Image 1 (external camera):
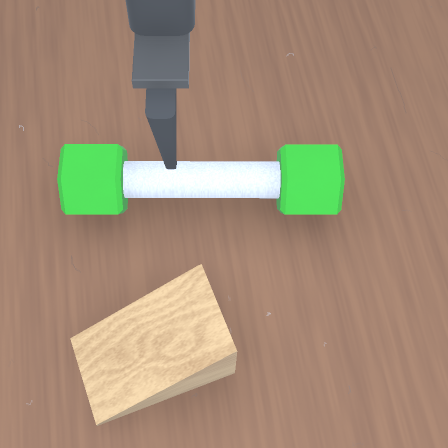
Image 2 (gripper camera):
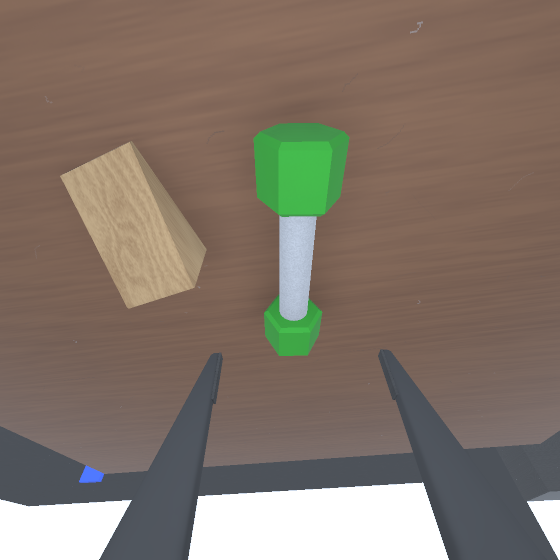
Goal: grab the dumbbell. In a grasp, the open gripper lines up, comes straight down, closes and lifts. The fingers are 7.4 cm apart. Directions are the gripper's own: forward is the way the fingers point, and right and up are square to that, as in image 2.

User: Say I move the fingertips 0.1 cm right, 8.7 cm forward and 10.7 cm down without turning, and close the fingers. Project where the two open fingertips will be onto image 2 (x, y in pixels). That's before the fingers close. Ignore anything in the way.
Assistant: (251, 338) and (327, 337)

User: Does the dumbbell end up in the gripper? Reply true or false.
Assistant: false
